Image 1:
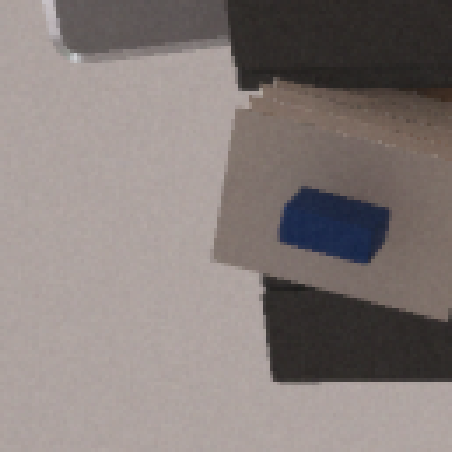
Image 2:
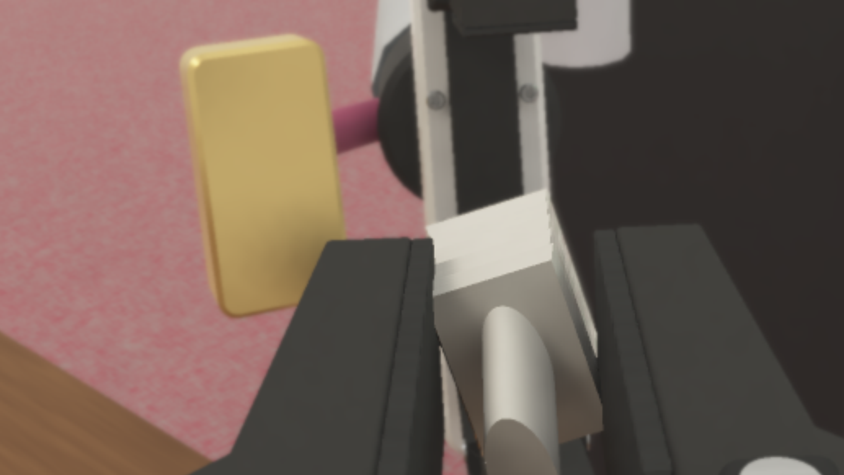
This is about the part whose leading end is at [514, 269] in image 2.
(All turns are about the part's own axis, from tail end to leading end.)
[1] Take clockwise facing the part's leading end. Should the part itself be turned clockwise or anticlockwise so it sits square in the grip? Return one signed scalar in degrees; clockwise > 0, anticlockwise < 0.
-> -16
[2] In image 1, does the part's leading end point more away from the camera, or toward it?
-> Toward
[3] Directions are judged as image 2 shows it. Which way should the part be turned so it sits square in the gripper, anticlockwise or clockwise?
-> Clockwise
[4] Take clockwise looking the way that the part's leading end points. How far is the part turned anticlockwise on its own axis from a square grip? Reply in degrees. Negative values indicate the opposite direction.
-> 16
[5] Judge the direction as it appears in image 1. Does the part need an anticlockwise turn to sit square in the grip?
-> Yes
